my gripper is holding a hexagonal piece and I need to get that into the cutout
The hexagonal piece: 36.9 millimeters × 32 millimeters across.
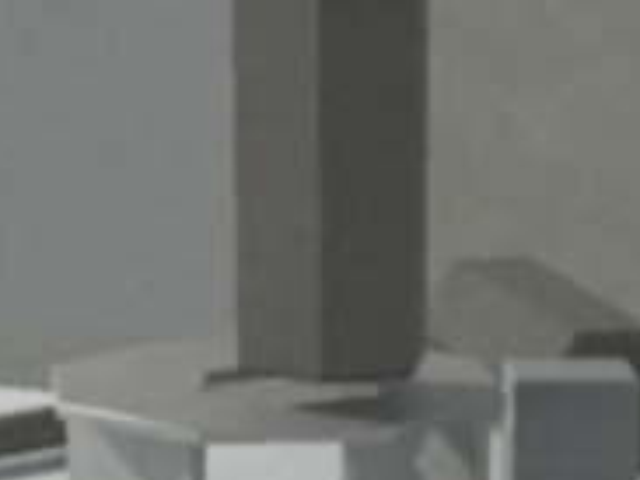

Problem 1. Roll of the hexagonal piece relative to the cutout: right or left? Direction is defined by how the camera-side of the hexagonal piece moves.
Left
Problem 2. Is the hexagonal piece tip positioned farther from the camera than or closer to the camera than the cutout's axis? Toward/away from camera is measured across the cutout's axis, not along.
Closer
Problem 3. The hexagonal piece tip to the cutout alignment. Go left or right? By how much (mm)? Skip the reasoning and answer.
Left, 8 mm
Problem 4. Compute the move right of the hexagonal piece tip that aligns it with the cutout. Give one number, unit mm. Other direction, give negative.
-8
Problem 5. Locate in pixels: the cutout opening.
(291, 383)
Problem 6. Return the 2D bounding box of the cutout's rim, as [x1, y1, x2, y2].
[200, 363, 380, 403]
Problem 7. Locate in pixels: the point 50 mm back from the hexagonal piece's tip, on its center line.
(332, 82)
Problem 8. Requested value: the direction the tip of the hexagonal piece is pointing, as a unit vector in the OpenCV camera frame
[-0.02, 0.94, 0.34]
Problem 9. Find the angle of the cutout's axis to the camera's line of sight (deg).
78 degrees
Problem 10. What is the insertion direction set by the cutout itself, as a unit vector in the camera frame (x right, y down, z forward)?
[-0.02, 0.94, 0.34]
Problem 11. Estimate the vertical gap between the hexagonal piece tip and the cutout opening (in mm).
6 mm
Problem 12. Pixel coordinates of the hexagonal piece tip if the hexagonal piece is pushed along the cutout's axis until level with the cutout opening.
(333, 396)
